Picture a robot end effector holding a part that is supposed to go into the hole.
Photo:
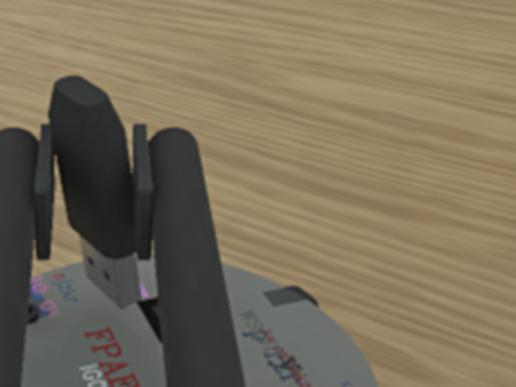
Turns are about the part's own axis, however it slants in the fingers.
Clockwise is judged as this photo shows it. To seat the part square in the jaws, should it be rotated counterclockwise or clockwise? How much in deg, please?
32 degrees clockwise
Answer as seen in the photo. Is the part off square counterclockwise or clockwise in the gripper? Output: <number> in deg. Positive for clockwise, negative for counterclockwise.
-32
